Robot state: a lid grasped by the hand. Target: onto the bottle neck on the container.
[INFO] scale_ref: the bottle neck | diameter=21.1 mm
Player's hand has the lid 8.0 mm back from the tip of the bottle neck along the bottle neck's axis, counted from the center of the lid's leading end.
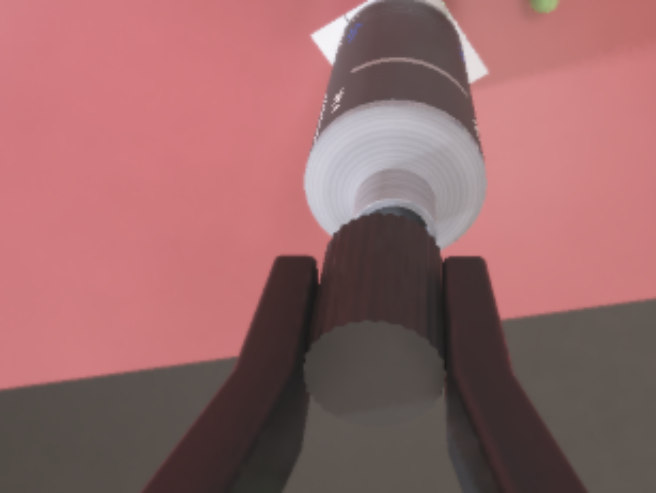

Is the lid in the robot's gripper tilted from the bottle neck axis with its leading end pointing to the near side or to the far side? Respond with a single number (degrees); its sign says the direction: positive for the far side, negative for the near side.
-0.6
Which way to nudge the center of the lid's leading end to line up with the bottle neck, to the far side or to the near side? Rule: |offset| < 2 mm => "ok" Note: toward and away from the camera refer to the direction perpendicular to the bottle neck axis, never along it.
ok
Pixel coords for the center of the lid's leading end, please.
x=383, y=261
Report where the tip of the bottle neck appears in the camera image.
x=393, y=235
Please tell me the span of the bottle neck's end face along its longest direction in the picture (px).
83 px
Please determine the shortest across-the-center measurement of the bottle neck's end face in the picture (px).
68 px
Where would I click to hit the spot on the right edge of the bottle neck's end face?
x=435, y=237
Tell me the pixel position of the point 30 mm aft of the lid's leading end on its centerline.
x=374, y=372
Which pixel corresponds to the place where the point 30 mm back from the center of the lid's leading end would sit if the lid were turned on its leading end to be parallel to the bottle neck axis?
x=377, y=371
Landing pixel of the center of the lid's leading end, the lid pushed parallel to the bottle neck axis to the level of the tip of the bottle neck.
x=384, y=238
